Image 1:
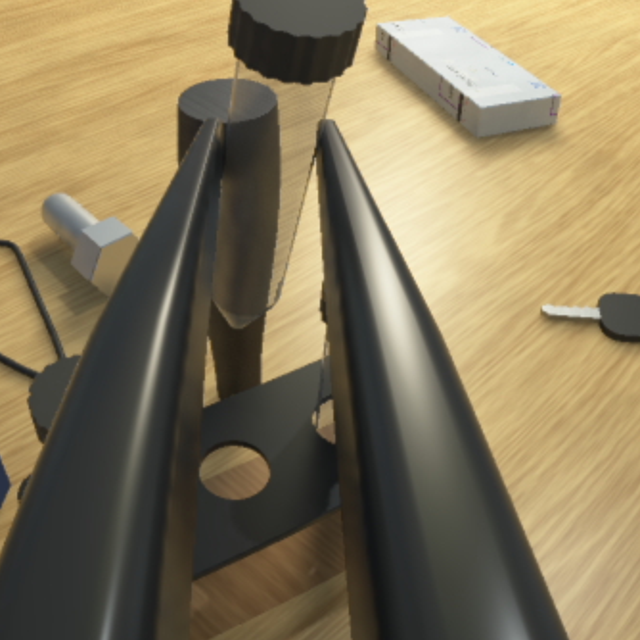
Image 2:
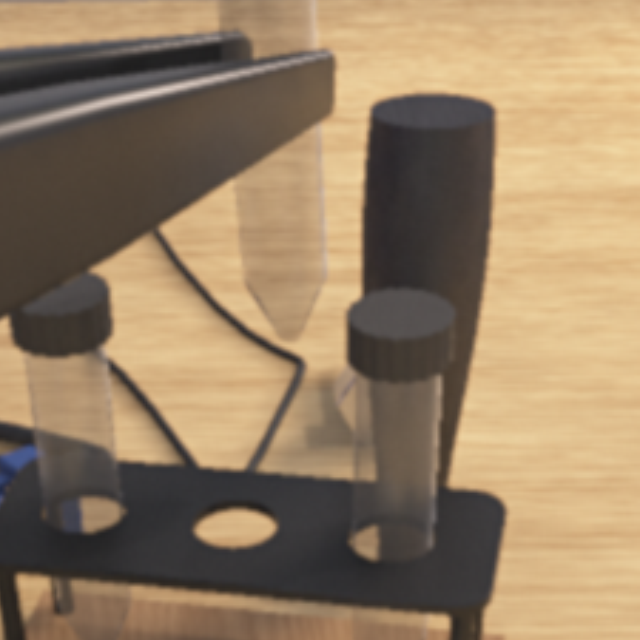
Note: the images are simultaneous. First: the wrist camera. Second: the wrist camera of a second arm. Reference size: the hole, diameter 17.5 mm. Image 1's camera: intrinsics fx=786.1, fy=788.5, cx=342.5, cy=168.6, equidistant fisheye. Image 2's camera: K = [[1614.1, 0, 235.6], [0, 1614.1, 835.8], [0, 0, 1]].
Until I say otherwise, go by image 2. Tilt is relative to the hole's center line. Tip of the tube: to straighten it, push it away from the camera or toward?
Toward
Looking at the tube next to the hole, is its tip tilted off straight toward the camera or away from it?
Its tip is tilted off away from the camera.
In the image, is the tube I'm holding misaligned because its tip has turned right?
Yes
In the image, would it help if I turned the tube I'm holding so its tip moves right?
No
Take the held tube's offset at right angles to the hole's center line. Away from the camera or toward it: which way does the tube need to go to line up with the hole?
toward
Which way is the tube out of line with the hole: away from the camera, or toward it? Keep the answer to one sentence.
It is out of line away from the camera.
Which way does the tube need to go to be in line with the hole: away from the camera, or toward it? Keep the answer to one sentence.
It needs to go toward the camera.
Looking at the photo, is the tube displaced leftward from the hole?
No
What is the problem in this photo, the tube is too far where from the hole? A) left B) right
B
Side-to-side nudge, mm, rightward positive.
-12.1 mm
